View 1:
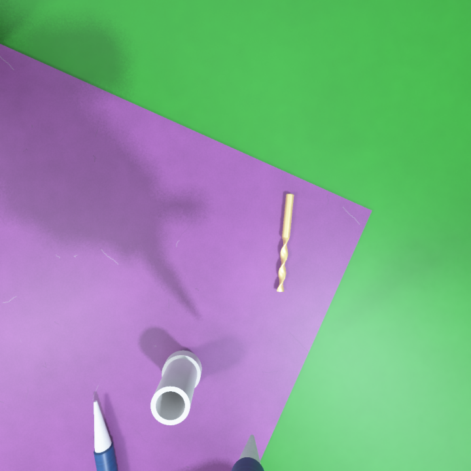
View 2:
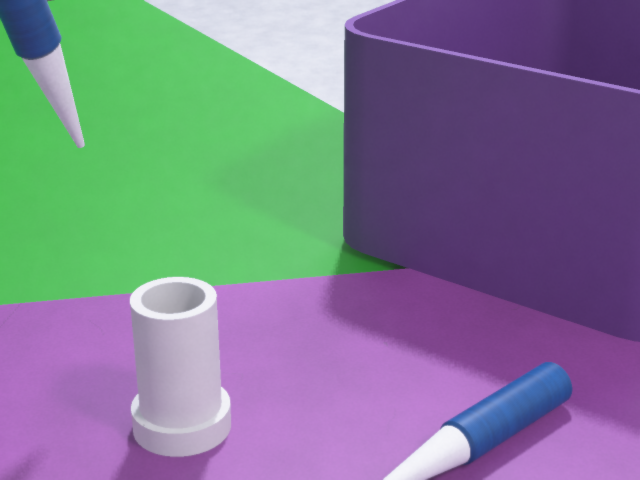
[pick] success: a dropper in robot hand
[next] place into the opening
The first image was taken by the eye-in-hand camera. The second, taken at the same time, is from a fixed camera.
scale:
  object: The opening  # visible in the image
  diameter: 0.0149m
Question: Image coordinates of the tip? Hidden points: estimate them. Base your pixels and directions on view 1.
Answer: [252, 437]
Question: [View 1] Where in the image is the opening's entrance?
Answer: [170, 405]
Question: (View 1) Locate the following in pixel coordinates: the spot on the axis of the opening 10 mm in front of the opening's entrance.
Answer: [165, 419]
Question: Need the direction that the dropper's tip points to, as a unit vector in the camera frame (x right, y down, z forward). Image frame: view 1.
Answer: [0.10, 0.29, 0.95]
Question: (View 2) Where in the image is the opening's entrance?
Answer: [173, 297]
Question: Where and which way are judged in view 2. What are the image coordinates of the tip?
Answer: [81, 145]
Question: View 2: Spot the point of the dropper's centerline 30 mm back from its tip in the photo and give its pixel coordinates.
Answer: [37, 42]
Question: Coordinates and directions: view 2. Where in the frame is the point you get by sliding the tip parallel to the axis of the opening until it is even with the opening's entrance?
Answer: [90, 237]
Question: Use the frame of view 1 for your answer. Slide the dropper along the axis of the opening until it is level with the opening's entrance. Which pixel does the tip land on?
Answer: [248, 399]
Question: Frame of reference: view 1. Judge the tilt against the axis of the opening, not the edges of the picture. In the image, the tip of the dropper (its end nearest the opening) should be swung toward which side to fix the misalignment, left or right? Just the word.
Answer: left
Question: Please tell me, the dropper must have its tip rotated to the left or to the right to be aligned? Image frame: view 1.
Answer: To the left.
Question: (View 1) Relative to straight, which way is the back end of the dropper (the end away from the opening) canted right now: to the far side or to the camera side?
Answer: Camera side
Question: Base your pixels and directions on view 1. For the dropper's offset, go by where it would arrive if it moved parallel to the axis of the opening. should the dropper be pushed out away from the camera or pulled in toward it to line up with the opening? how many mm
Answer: pushed out away from the camera, 7.9 mm
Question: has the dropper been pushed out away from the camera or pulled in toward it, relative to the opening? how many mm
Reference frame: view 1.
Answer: pulled in toward the camera, 7.9 mm
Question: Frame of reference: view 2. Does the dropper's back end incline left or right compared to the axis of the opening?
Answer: Left
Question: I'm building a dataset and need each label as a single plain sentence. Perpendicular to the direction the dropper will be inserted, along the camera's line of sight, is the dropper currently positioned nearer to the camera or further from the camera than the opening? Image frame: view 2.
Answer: It is positioned further from the camera.
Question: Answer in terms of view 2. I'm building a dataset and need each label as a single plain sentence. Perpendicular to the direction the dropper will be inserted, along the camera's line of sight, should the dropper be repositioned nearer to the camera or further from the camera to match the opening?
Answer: It should be repositioned nearer to the camera.
